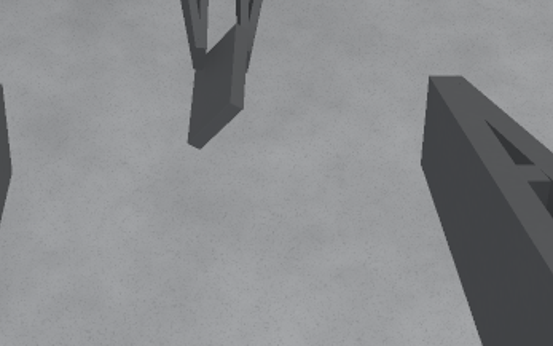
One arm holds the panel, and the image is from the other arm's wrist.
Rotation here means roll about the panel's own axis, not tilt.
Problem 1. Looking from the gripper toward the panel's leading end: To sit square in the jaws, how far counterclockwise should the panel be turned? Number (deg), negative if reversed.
-28
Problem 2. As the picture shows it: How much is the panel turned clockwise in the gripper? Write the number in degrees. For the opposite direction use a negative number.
28
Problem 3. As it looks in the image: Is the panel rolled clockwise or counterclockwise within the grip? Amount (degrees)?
clockwise, 28 degrees
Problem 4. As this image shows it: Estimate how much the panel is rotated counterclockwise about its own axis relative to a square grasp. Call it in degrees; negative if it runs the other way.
-28
